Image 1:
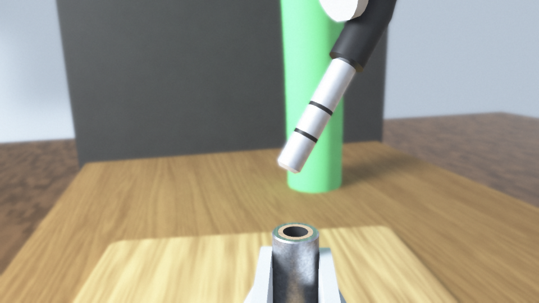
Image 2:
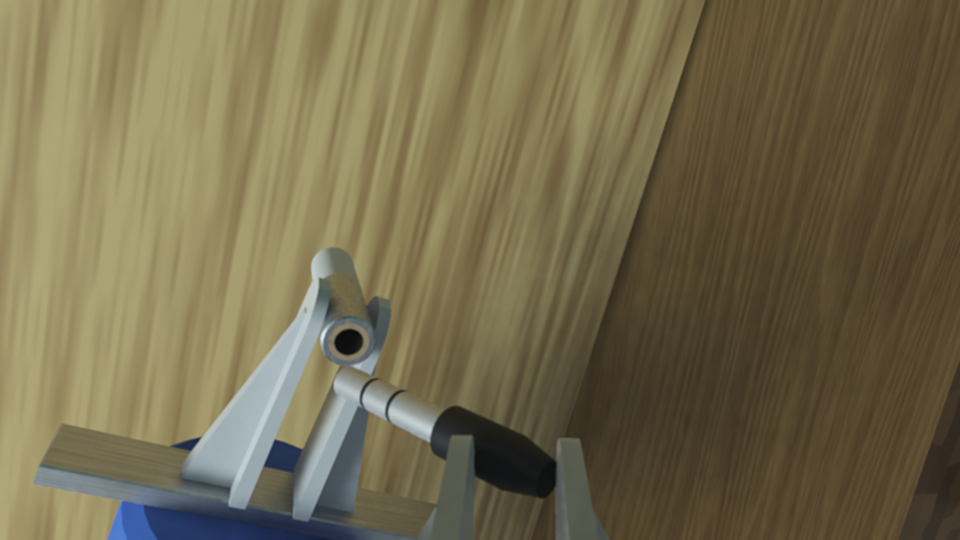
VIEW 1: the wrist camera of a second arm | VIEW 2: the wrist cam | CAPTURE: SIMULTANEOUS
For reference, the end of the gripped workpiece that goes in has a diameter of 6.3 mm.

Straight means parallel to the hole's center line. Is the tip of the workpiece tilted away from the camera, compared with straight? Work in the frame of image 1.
No

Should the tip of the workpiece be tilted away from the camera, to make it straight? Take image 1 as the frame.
Yes

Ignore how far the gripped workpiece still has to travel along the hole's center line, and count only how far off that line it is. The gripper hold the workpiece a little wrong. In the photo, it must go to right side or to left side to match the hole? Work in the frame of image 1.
Right side

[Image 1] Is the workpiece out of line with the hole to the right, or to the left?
left

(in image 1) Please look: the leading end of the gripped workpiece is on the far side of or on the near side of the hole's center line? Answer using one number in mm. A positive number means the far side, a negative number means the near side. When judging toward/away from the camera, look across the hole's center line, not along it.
-1

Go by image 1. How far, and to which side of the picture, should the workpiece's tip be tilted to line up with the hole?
28.9° to the right

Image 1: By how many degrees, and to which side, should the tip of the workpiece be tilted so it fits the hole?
28.9° to the right
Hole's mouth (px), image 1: (295,231)
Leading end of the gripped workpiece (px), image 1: (287,169)
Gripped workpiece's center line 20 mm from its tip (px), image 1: (326,98)
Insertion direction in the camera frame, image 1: [0.02, 0.97, 0.24]
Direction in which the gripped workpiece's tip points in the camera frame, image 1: [-0.48, 0.88, 0.00]
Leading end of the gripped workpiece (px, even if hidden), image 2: (343,380)
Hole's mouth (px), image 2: (348,342)
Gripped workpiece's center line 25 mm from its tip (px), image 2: (429,421)
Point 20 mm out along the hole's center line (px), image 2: (357,382)
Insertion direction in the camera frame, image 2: [-0.26, -0.31, 0.92]
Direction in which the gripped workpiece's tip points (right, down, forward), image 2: [-0.74, -0.20, 0.65]
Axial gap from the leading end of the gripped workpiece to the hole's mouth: 17 mm
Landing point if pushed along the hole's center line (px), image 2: (337,345)
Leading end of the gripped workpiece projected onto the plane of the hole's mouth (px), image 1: (287,234)

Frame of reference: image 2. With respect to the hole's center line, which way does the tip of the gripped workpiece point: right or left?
Left

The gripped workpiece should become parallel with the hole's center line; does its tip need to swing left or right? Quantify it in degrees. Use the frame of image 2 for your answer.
32.4° right
